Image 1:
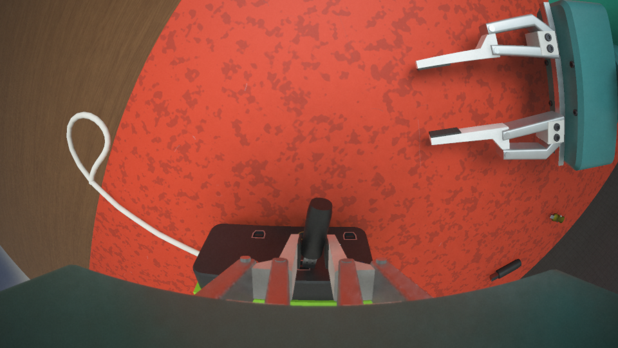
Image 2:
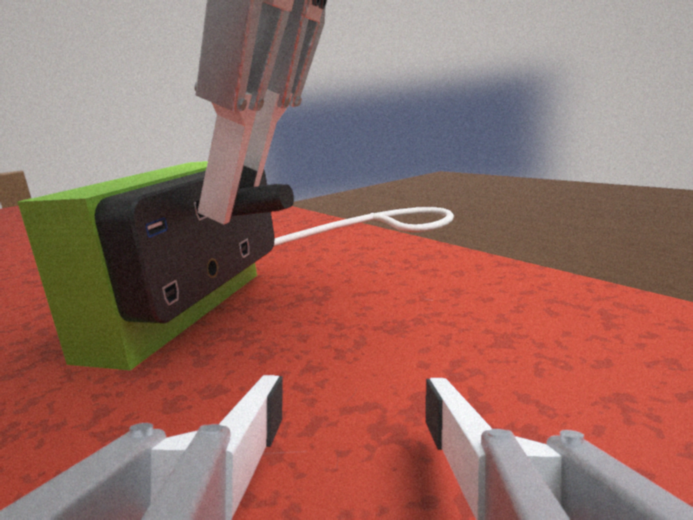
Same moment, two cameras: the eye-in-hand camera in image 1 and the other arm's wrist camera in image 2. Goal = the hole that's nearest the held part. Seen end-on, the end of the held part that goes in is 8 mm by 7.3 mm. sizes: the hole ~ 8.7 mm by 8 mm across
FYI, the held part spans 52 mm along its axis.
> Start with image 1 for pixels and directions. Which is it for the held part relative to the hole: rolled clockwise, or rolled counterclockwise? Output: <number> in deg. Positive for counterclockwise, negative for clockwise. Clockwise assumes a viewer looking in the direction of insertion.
0
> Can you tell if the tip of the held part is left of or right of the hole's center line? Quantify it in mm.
4.1 mm right
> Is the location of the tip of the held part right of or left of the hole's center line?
right
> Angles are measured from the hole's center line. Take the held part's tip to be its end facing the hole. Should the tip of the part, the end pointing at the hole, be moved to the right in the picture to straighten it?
Yes
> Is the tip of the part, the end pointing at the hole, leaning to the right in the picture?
No
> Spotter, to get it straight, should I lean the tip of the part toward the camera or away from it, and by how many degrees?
Toward the camera, 5°
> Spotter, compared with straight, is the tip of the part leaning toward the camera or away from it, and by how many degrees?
Away from the camera, 5°
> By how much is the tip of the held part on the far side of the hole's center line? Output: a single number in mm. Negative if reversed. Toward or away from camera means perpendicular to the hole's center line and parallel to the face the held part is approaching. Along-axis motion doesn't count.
-2.5
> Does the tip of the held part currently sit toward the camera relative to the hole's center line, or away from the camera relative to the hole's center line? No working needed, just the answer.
toward
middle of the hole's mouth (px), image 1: [302, 265]
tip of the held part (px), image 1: [308, 263]
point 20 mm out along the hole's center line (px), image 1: [302, 243]
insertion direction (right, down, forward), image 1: [-0.01, 0.90, 0.43]
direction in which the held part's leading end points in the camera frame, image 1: [-0.13, 0.85, 0.51]
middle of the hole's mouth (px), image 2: [201, 209]
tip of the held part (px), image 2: [202, 206]
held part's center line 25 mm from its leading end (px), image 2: [241, 202]
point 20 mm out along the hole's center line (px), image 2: [235, 208]
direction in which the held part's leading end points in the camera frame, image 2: [-0.89, 0.04, 0.45]
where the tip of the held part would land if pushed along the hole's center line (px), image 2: [196, 207]
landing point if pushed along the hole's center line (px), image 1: [308, 267]
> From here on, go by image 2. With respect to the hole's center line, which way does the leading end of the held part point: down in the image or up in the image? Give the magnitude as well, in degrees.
4° down
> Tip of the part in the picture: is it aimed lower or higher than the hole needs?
lower
